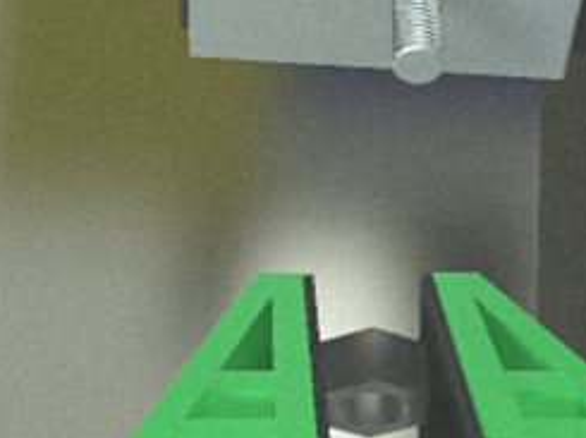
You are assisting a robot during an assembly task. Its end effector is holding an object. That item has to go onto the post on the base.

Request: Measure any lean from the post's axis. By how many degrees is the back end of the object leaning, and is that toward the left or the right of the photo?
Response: 4°, toward the right.

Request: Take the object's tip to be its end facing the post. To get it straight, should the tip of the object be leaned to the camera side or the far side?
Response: Lean it 7° to the far side.

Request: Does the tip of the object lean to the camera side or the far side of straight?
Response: It leans to the camera side, by 7°.

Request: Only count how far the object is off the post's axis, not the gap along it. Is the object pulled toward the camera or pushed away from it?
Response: pulled

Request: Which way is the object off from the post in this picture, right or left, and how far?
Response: Left, 5.3 mm
